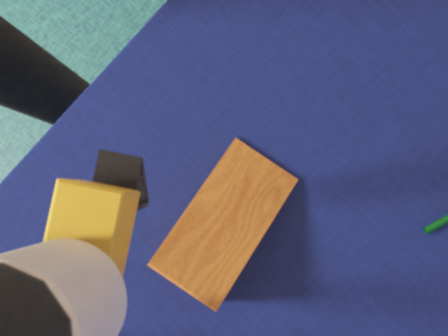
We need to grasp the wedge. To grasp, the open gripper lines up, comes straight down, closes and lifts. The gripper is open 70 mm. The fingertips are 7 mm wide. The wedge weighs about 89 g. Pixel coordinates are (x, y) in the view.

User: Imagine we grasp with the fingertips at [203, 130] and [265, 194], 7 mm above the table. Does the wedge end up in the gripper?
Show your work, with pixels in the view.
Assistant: Way in: a finger hits the wedge at [267, 202].
Answer: No
